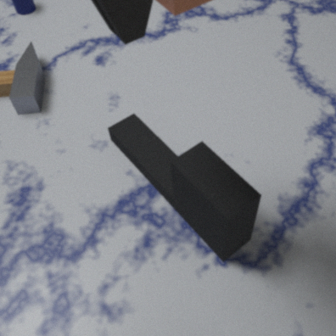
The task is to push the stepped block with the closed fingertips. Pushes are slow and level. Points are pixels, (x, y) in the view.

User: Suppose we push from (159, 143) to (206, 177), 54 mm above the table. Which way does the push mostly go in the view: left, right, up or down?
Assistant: right

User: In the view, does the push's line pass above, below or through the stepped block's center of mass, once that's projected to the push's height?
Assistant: Through it

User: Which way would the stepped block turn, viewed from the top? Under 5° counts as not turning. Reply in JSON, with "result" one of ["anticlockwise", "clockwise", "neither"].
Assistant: {"result": "neither"}
